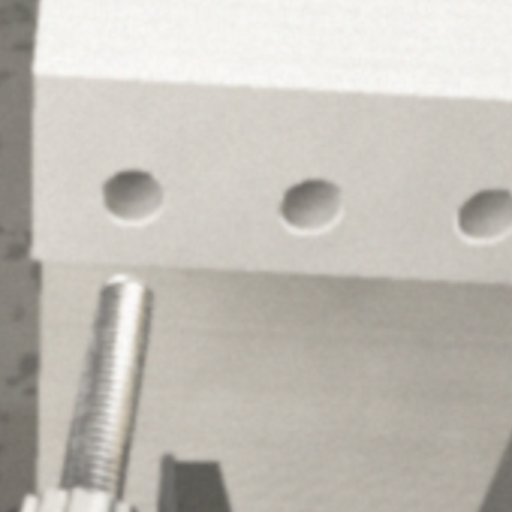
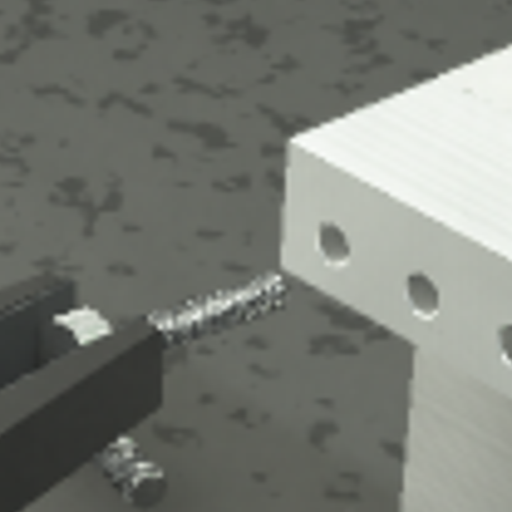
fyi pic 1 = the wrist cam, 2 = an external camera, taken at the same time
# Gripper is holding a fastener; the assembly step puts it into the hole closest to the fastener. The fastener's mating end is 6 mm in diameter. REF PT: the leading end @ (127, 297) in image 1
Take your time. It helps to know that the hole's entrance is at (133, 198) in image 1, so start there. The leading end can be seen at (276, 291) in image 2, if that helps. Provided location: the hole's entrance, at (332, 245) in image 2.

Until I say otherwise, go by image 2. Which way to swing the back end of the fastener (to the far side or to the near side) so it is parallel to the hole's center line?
Near side
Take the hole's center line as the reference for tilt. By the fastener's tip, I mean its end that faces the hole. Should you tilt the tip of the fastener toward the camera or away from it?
away
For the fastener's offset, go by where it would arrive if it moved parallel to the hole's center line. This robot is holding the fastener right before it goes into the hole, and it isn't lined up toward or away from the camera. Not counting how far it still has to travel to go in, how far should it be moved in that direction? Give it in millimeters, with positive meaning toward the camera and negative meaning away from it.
+3 mm
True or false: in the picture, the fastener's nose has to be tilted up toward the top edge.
True
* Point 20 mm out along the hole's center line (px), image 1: (132, 321)
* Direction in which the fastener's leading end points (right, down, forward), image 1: [0.14, -0.76, 0.63]
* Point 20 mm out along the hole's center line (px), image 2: (237, 287)
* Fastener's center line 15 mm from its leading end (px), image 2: (197, 319)
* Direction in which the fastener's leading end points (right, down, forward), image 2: [0.80, -0.28, 0.53]
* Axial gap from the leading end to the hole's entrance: 11 mm
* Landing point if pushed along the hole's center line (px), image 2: (328, 268)
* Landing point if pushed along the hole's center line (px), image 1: (127, 230)
